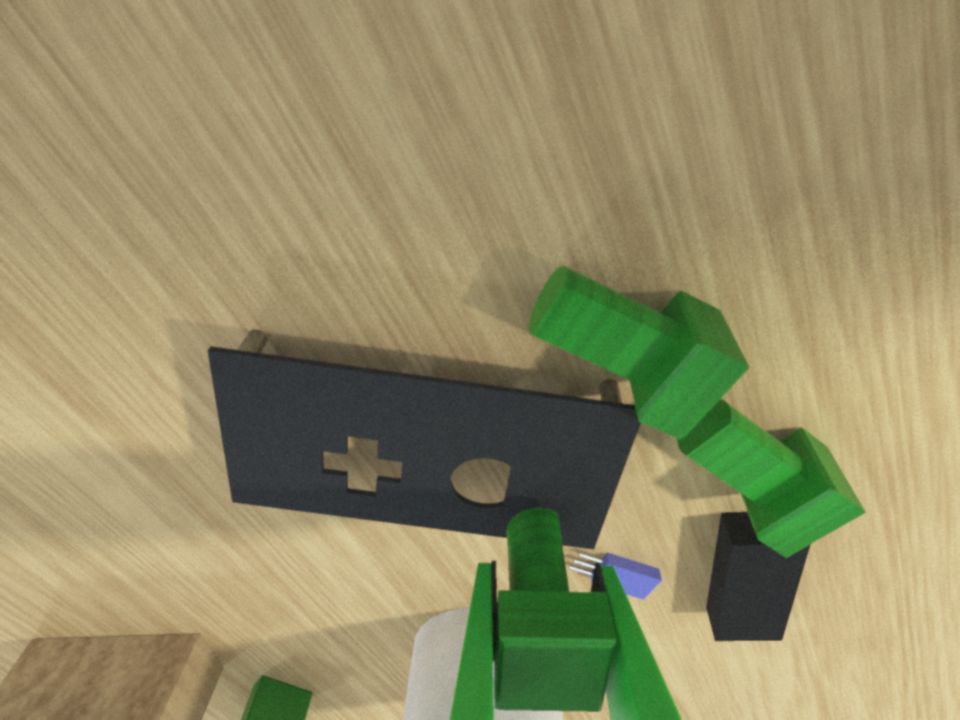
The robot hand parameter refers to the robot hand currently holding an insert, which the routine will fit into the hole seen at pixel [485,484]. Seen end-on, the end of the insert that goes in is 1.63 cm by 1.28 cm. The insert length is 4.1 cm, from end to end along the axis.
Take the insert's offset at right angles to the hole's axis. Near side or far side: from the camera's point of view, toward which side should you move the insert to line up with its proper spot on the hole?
Near side
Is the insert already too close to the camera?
No
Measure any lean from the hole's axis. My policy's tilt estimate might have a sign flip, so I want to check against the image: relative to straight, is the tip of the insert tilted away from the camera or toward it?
The tip is tilted away from the camera.
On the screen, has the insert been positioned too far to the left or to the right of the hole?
It has been positioned too far to the right.
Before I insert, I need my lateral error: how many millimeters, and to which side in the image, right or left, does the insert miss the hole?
13.8 mm, right
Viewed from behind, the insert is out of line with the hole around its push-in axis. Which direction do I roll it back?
Clockwise
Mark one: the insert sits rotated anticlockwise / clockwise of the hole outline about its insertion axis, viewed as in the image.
anticlockwise
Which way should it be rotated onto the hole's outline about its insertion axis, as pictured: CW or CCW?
CW
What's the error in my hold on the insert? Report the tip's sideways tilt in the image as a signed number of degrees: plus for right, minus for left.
-3°
